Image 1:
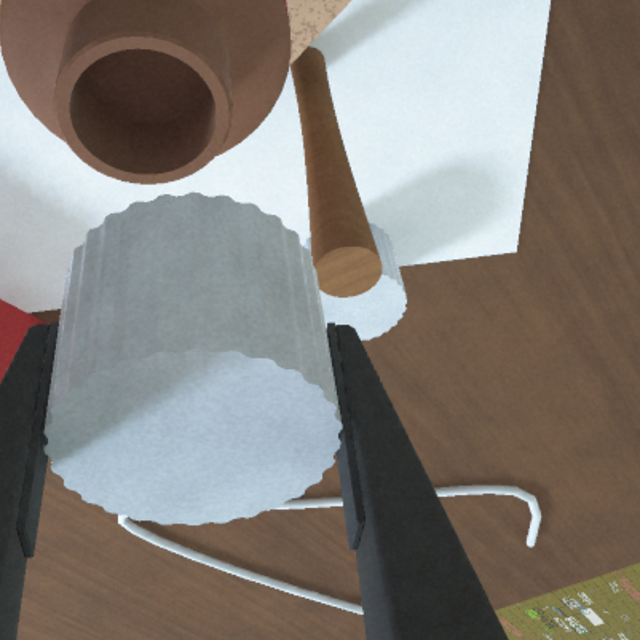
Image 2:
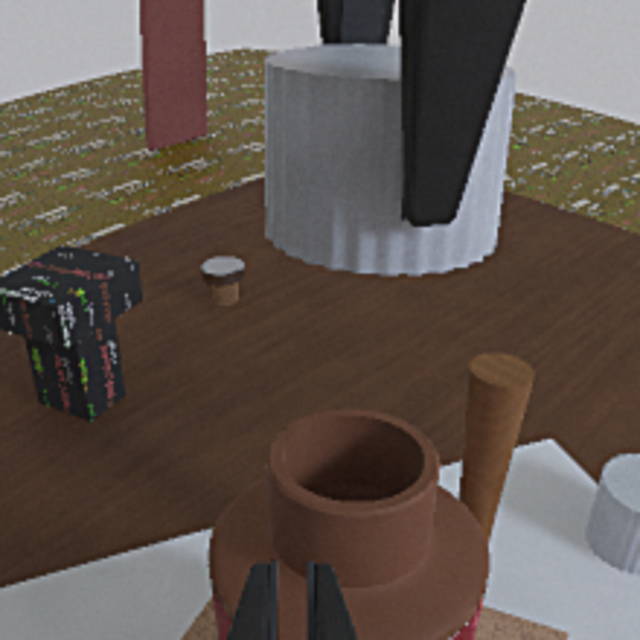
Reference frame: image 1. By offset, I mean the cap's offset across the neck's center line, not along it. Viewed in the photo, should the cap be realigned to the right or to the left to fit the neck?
Left
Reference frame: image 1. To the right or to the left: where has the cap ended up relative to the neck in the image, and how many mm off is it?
To the right, 9.7 mm
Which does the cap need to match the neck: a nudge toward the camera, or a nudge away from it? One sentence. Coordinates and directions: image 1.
It needs a nudge toward the camera.
